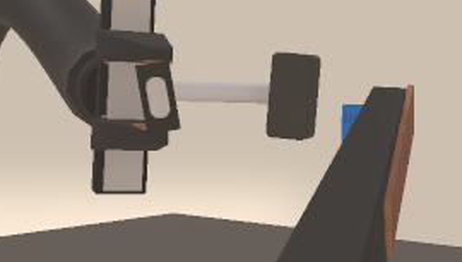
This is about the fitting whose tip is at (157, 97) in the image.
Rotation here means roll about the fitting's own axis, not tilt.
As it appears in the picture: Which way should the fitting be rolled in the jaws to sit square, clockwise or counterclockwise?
Clockwise
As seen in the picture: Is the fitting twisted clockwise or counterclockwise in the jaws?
Counterclockwise
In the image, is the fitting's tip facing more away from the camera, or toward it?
Toward
